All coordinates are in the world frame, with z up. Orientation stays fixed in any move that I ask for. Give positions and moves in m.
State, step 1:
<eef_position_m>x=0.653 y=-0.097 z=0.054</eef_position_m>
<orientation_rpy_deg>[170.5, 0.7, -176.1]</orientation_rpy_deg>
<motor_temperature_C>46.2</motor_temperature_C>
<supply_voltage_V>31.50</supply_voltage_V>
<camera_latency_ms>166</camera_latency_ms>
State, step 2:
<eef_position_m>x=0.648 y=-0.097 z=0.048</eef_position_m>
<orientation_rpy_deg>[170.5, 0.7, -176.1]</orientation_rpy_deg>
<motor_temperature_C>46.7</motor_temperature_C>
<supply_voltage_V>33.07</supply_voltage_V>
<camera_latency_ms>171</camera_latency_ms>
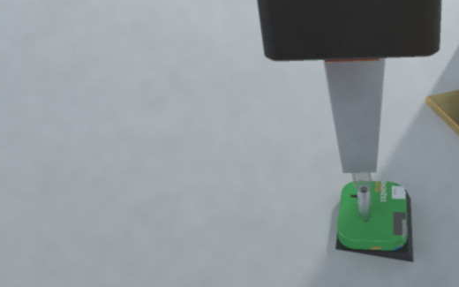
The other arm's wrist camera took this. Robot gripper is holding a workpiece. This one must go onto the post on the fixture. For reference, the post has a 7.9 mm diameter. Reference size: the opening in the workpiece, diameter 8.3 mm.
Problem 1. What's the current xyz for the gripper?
x=0.648 y=-0.097 z=0.048
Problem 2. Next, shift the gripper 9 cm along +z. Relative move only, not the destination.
x=0.000 y=0.000 z=0.090
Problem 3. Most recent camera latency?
171 ms
